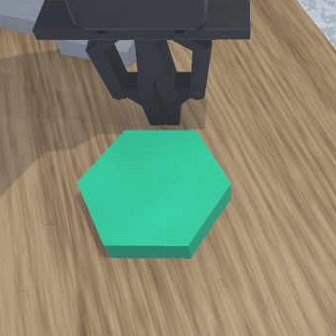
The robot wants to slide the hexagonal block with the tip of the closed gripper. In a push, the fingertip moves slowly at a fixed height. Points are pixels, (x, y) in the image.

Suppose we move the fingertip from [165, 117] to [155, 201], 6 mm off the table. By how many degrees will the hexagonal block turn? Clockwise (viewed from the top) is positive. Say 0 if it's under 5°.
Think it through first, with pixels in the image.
In the image, it goes mostly down.
The center of mass is at [156, 190].
The push's line passes through the center of mass.
Pushing down, through the center of mass, slides it with almost no turn.
Answer: 0
